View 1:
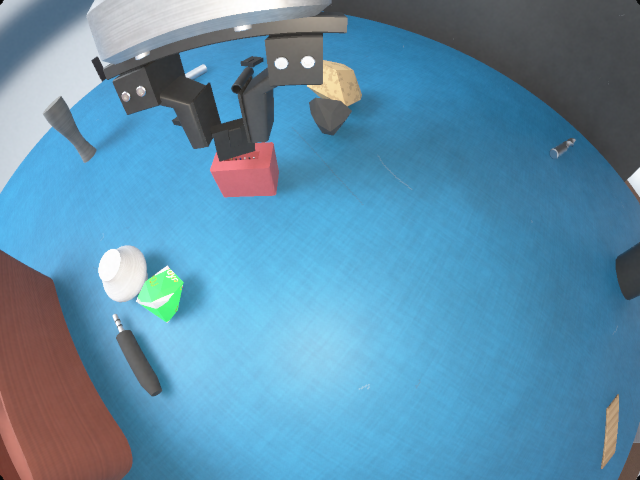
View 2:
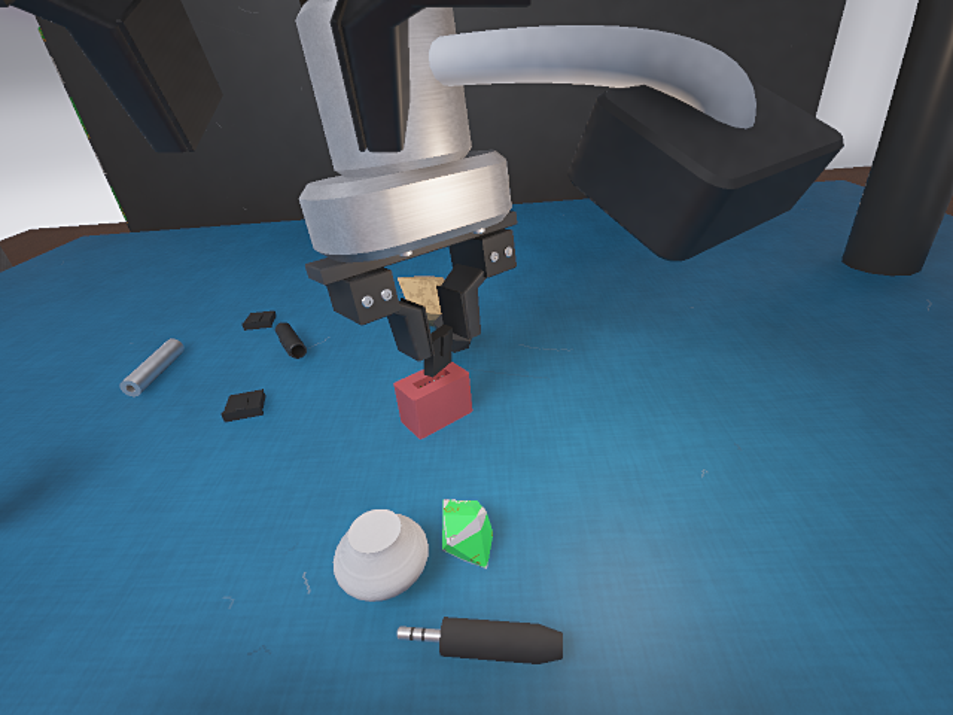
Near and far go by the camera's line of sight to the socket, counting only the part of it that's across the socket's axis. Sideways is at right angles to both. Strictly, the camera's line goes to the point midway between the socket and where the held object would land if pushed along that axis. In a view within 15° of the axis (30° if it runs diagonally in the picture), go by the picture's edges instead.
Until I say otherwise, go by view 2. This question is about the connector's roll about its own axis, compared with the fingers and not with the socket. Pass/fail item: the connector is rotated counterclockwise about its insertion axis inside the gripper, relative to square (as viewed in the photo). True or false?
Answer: True

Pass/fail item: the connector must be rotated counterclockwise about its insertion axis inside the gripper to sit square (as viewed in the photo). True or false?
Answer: False

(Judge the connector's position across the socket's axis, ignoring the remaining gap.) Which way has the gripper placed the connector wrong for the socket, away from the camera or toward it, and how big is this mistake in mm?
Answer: Toward the camera, 5 mm.

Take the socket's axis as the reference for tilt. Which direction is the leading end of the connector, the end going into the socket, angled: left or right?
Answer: left

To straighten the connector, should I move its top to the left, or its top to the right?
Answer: Top to the left

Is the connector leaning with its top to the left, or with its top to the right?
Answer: Top to the right

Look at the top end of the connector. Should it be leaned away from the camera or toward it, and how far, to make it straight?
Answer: Toward the camera, 4 degrees

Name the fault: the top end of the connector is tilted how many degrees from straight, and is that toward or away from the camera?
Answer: 4 degrees away from the camera

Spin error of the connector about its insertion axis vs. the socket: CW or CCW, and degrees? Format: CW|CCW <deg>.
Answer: CCW 27

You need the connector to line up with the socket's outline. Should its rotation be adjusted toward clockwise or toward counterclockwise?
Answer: It should be adjusted toward clockwise.

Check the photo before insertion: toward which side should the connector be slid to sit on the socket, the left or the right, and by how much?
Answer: The left, 4 mm

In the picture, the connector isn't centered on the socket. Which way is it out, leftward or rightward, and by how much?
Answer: Rightward, 4 mm
